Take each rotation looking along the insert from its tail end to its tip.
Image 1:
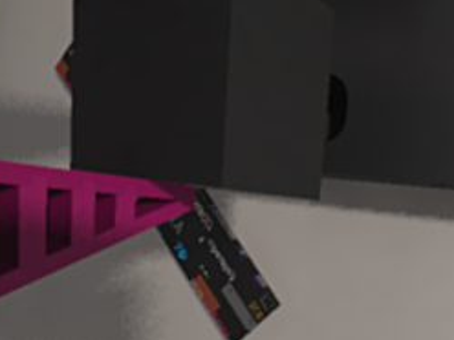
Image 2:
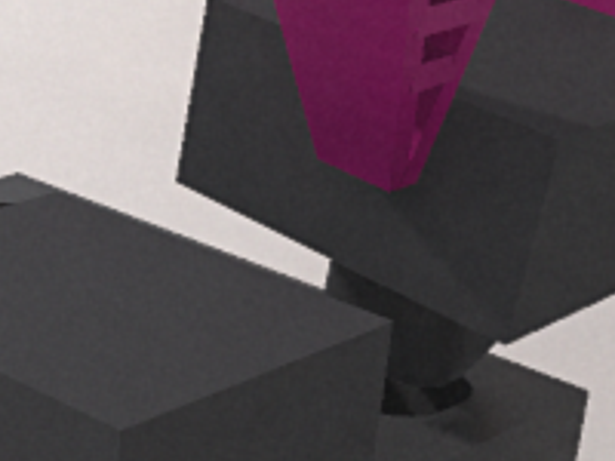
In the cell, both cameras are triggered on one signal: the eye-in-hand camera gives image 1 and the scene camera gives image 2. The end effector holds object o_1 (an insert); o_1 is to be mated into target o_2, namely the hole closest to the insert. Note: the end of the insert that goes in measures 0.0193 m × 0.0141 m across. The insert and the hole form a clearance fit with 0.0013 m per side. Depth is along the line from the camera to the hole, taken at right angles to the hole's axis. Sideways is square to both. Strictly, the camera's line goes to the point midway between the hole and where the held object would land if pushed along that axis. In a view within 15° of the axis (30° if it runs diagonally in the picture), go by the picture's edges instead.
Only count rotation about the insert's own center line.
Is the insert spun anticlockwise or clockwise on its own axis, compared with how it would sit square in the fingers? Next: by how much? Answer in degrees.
0°
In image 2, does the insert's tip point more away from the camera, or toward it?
Away
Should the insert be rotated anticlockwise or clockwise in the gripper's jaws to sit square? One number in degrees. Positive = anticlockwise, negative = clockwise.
0
